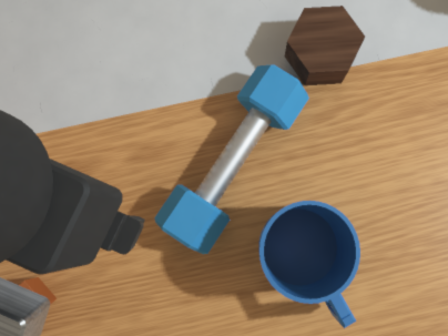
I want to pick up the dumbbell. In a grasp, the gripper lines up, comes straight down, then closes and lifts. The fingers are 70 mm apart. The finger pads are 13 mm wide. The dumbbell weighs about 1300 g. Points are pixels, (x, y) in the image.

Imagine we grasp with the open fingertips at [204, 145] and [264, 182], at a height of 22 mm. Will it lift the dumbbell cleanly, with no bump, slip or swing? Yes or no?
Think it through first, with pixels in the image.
Way in: clear.
The fingers overlap it by 16 mm from their tips.
Width at the pads: 23 mm
Once gripped, the pads press on it head-on.
Weight: about 1300 g
Center of mass: [233, 156], 5 mm horizontally from the middle of where it's gripped
The pads can hold that.
Answer: Yes
